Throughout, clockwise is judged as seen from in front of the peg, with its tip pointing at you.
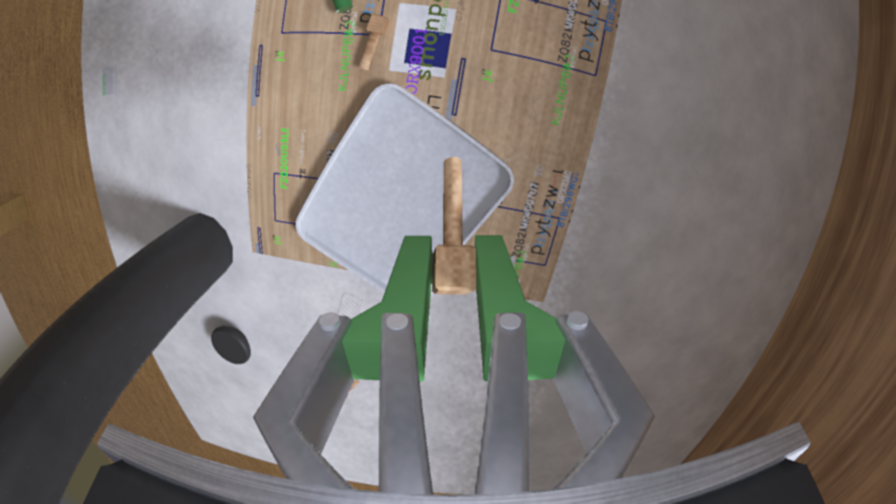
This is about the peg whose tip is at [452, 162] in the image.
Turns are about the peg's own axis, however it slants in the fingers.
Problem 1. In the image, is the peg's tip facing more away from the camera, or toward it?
away

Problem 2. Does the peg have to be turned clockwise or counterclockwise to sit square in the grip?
clockwise
